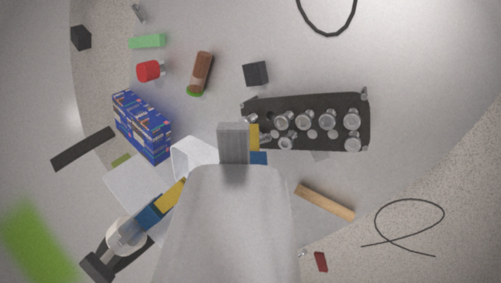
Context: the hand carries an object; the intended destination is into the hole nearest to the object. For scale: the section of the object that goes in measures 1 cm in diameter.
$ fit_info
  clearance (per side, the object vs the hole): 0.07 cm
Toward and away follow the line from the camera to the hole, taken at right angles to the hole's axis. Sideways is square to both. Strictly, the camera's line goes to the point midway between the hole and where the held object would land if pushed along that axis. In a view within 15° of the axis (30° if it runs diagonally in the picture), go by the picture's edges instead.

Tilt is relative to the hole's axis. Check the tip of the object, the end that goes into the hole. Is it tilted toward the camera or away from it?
Away from it
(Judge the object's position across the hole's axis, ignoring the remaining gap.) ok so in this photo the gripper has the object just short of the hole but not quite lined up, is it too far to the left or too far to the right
too far to the left
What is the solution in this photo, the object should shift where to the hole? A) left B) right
B
